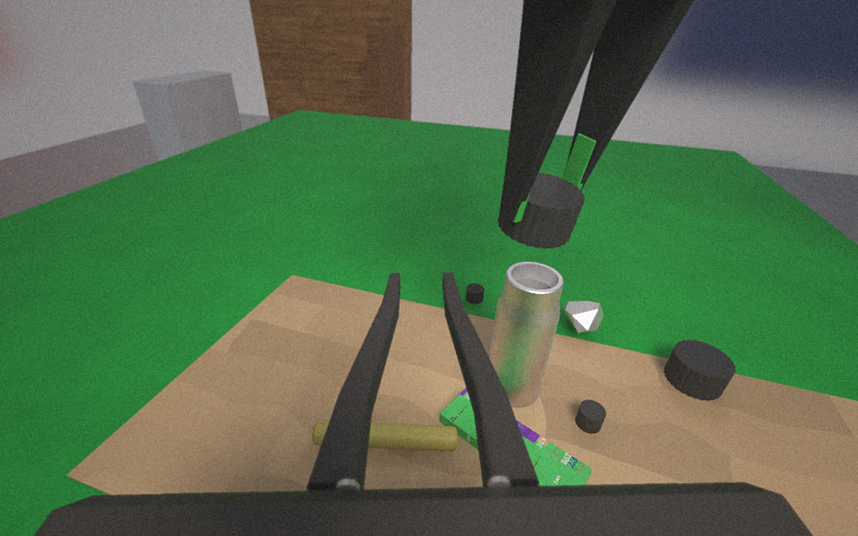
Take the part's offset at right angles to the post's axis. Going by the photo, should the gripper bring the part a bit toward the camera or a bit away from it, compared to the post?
A bit away from the camera, 11.2 mm.
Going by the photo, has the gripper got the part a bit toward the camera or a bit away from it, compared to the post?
A bit toward the camera, 11.2 mm.
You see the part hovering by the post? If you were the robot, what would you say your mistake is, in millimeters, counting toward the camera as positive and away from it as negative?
+11.2 mm
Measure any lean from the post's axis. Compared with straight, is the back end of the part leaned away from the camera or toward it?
Toward the camera
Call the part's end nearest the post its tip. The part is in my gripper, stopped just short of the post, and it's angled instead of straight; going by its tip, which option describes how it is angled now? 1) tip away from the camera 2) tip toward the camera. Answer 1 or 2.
1
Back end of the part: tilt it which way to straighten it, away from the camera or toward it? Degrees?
Away from the camera, 4.5°
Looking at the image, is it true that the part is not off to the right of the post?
Yes
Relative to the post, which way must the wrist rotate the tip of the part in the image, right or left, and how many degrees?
Right, 6.2 degrees
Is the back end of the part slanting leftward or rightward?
It slants rightward.
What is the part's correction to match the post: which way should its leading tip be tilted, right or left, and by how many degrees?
Right, 6.2 degrees
